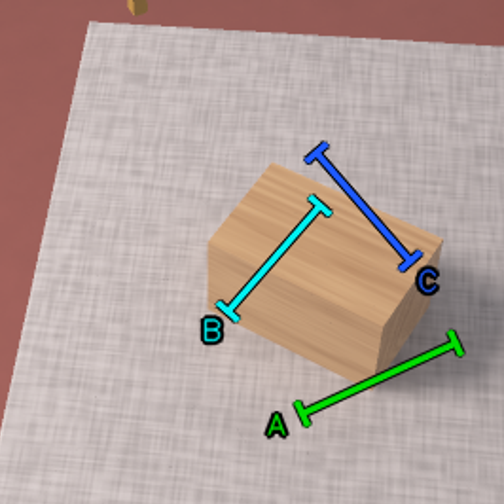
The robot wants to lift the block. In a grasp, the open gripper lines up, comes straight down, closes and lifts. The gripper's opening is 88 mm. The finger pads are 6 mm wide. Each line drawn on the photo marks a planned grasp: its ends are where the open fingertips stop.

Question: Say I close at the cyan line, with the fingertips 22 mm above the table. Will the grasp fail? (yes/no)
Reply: no
